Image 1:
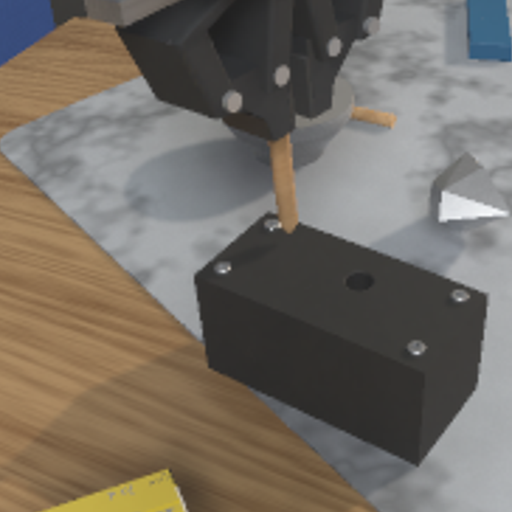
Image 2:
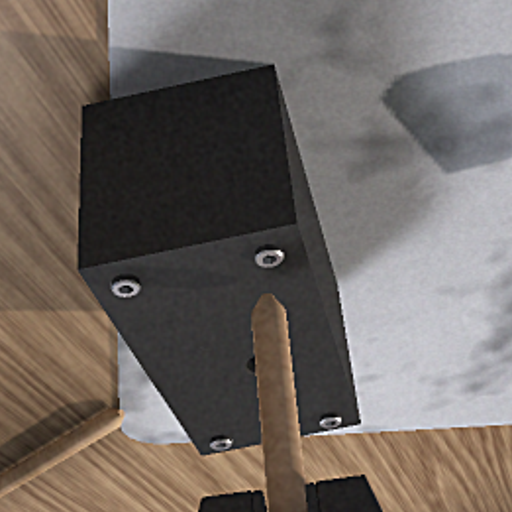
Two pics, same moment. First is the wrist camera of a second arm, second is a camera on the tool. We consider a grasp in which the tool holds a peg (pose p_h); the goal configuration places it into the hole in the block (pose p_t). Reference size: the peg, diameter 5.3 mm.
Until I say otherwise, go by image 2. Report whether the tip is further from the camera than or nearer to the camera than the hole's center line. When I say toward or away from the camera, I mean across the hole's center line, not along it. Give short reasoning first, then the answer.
Image 2: tip at x=266, y=296, hole at x=266, y=365
Image 1: tip at x=289, y=230, hole at x=359, y=280
Let g be the gap along the axis, d the offset away from image 2's camera, and s the offset to the right in image 2
s ≈ 1.3 mm
In image 2 it looks -10.4 mm out along the axis: 0.87 g + 0.5 d = -10.4
In image 1 it looks 13.4 mm out along the axis: 0.77 g - 0.42 d + 0.48 s = 13.4
Solving: g = 2.7 mm, d = -25.5 mm
Answer: Nearer
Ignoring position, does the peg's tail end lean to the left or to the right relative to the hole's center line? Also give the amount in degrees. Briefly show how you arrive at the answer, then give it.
Tip at x=266, y=296
30 mm back along its center line: x=284, y=475
If it were straight, that would be at x=287, y=479
The difference has a component of 2.3 px to the left
At about 7.41 px/mm, that's 2.3 / 7.41 = 0.3 mm
Its tail end leans asin(0.3 / 30) = 1° that way, so its tip points to the right
Answer: 1° left
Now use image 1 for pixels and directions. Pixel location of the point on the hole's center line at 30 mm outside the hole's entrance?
x=359, y=182
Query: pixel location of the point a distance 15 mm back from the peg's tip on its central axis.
x=284, y=183
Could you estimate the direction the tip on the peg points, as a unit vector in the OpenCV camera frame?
[0.07, 0.64, 0.76]
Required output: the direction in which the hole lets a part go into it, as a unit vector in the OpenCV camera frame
[0.03, 0.63, 0.78]
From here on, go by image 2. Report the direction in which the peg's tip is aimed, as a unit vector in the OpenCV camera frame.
[-0.13, -0.76, 0.64]
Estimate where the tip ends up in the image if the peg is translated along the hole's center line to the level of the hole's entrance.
x=265, y=282
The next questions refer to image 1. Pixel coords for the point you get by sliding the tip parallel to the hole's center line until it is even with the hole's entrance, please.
x=289, y=239
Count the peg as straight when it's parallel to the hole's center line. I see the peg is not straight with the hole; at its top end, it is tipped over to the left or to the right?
It is tipped to the left.
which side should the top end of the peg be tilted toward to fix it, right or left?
right
